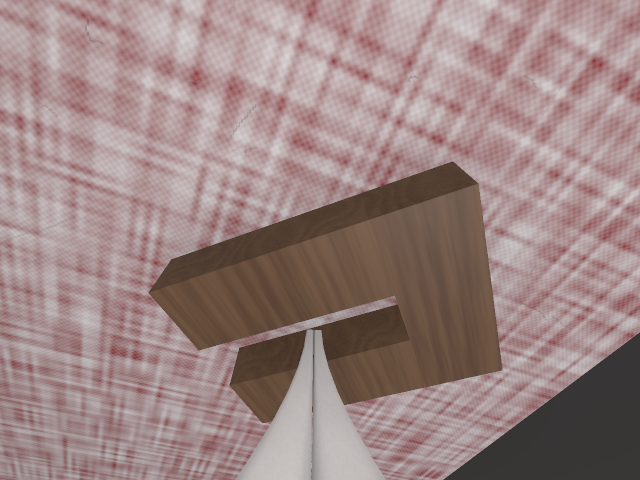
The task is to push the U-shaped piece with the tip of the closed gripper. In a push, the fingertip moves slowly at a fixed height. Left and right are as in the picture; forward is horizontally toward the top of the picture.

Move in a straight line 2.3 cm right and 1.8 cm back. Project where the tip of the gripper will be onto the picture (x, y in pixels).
[372, 367]

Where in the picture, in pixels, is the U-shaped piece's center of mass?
[349, 313]

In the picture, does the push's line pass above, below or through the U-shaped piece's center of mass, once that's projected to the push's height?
Below it

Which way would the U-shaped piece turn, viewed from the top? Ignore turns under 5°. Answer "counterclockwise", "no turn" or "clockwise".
counterclockwise

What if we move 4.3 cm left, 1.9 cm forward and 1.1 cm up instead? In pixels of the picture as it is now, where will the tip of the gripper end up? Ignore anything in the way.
[167, 323]

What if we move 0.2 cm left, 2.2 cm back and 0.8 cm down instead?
[308, 358]

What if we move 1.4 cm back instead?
[314, 362]

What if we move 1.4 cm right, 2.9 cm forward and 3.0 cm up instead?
[370, 350]

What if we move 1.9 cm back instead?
[314, 369]
